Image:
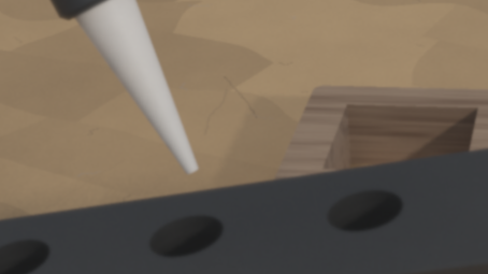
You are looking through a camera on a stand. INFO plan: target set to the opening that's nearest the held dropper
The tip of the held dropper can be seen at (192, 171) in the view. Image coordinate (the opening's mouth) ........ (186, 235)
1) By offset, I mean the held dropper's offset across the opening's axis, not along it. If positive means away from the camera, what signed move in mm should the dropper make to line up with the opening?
-3.8 mm
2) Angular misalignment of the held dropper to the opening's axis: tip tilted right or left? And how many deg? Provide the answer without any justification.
13 deg right
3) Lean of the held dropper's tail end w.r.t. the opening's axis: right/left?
Left
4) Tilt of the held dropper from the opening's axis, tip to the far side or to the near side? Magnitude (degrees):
20 deg to the near side
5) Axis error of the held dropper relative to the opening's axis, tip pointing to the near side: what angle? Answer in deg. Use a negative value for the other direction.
20
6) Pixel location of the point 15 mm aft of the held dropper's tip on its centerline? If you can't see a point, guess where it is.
(145, 82)
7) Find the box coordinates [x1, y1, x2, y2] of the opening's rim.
[149, 215, 223, 257]
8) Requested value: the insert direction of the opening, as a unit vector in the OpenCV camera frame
[0.19, 0.88, 0.44]
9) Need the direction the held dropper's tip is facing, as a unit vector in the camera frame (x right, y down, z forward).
[0.45, 0.88, 0.13]
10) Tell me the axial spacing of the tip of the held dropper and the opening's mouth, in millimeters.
8.2
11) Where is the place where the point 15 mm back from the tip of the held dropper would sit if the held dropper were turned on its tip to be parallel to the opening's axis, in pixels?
(168, 82)
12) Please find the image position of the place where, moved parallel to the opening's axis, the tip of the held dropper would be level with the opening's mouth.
(205, 217)
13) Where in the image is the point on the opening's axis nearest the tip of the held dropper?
(173, 188)
